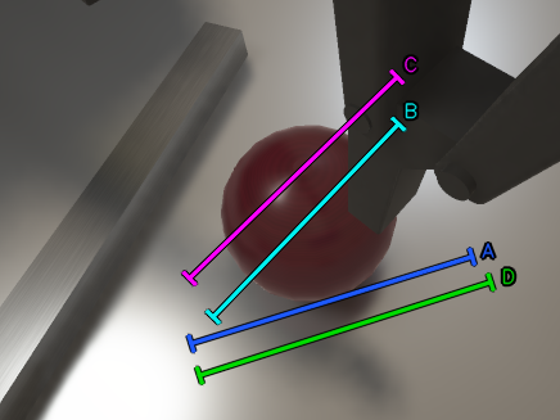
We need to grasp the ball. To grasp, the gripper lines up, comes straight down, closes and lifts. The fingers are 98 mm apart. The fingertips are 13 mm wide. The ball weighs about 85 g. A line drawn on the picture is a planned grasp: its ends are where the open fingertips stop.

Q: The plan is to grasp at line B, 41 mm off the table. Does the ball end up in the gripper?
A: Yes
